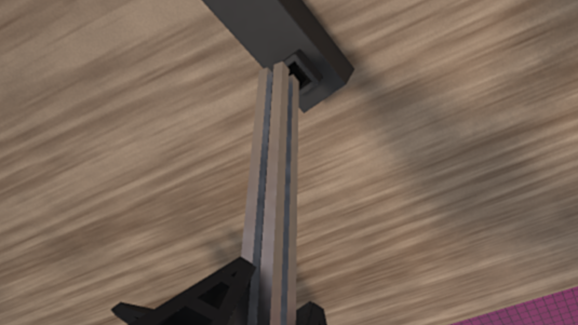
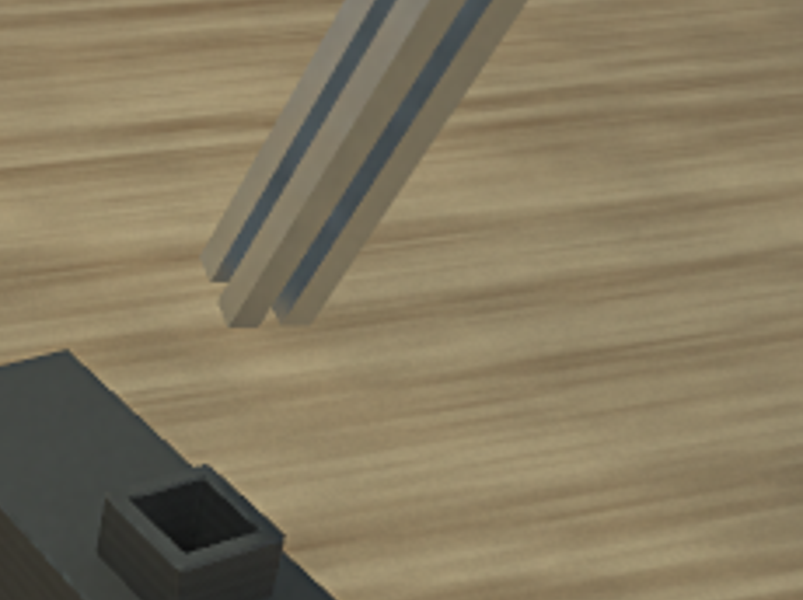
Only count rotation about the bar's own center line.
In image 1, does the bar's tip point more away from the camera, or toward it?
Away
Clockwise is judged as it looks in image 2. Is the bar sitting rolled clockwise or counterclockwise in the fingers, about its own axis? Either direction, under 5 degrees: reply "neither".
Clockwise
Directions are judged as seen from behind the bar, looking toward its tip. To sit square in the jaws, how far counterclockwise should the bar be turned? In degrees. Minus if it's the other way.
+21
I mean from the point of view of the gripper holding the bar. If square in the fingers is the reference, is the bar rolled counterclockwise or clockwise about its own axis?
Clockwise
